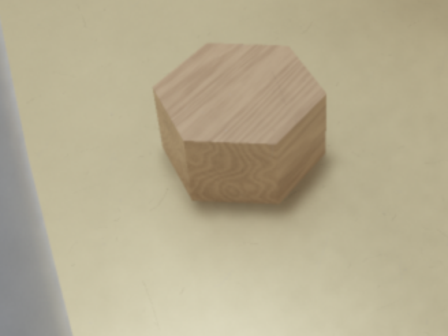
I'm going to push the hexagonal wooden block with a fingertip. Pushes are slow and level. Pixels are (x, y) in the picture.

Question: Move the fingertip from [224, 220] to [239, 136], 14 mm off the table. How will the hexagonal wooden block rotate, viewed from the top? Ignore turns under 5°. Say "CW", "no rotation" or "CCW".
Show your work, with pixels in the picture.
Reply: In the picture, it goes mostly up.
The center of mass is at [241, 121]. Projected to the push's height, it's at [242, 130].
The push's line passes through the center of mass.
Pushing up, through the center of mass, slides it with almost no turn.
Answer: no rotation
